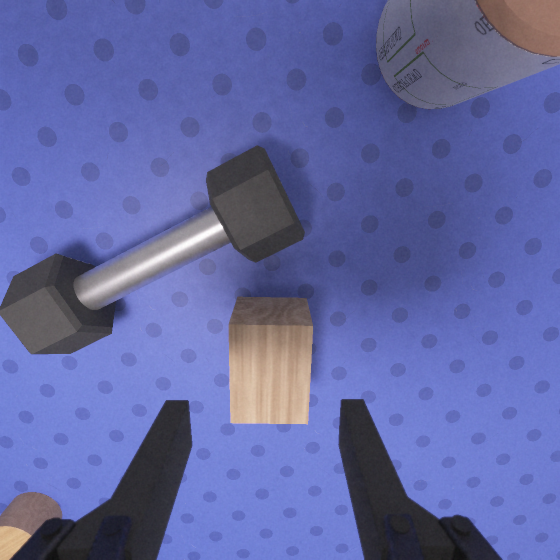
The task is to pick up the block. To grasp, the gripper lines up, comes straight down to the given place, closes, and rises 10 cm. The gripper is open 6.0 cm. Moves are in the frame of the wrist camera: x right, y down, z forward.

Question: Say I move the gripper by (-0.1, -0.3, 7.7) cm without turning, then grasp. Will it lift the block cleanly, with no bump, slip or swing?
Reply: Yes

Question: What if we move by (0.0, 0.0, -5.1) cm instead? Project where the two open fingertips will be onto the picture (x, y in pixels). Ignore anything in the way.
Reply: (141, 503) and (372, 502)

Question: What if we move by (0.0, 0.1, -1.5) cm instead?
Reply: (180, 444) and (346, 443)

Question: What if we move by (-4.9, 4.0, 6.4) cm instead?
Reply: (133, 448) and (236, 448)

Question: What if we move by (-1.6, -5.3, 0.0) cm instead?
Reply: (150, 291) and (299, 291)
